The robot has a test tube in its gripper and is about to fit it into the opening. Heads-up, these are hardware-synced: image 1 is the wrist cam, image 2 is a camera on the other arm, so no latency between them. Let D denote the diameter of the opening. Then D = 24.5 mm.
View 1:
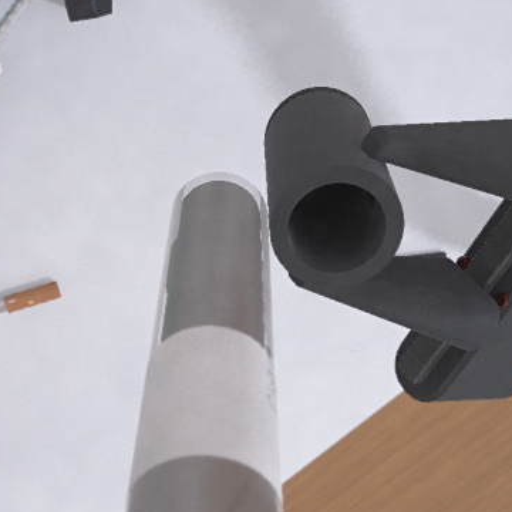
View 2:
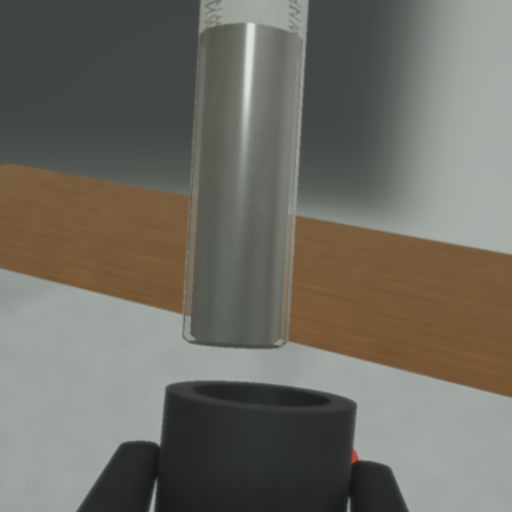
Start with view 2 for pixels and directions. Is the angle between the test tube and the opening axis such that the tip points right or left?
right
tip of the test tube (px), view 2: (234,344)
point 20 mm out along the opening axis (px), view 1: (344,266)
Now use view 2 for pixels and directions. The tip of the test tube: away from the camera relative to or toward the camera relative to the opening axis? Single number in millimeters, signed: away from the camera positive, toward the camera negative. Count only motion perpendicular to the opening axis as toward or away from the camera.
29
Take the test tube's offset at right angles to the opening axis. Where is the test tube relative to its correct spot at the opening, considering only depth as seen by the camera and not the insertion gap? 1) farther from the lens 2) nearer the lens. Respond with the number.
1
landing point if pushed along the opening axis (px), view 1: (220,204)
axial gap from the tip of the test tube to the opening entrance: 6 mm
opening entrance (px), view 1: (336,229)
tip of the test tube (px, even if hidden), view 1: (219,215)
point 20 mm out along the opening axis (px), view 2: (272,280)
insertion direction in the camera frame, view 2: [-0.09, 1.00, -0.01]
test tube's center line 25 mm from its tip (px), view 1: (216,267)
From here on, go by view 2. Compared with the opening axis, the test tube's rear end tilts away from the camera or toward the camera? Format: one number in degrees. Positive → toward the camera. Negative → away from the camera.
1
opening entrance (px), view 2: (261,394)
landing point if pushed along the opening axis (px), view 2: (232,373)
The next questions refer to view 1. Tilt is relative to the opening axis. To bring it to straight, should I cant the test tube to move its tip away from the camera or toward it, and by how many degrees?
Tip away from the camera, 2°
